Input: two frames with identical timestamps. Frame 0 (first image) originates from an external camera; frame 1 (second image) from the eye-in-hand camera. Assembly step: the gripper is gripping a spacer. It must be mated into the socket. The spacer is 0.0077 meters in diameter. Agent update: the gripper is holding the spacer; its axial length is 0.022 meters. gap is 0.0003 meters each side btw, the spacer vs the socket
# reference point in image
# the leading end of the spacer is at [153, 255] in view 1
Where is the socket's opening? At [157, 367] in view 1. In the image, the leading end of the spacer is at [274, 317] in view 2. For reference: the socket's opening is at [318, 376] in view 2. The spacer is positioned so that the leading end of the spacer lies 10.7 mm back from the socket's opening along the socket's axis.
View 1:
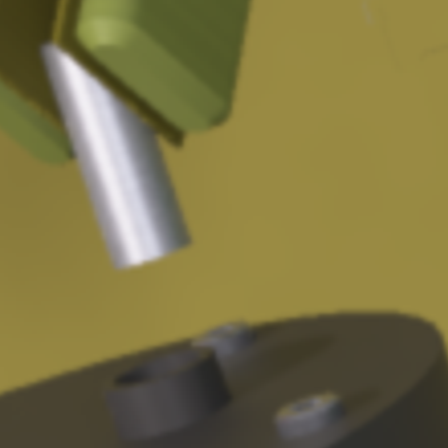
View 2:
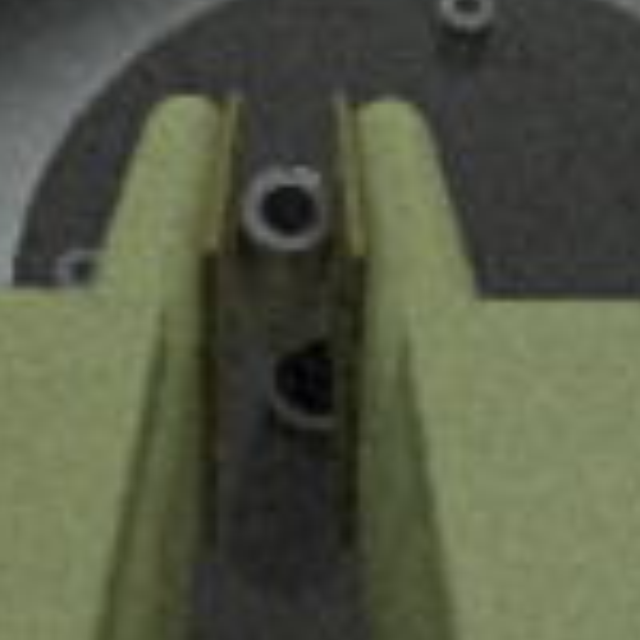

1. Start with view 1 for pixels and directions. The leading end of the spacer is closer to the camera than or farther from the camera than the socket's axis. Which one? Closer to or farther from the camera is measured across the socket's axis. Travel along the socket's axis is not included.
Closer
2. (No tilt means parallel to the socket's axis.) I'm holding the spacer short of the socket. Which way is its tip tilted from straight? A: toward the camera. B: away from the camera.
A
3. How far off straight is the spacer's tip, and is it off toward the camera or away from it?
6°, toward the camera
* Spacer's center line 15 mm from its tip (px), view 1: [101, 102]
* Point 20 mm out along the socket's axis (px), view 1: [85, 169]
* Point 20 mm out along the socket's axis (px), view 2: [324, 268]
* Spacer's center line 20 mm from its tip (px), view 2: [287, 218]
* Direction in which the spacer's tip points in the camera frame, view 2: [-0.07, 0.42, 0.90]
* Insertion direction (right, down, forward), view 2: [-0.03, 0.52, 0.86]
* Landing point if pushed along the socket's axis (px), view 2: [273, 371]
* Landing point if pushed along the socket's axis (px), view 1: [191, 361]
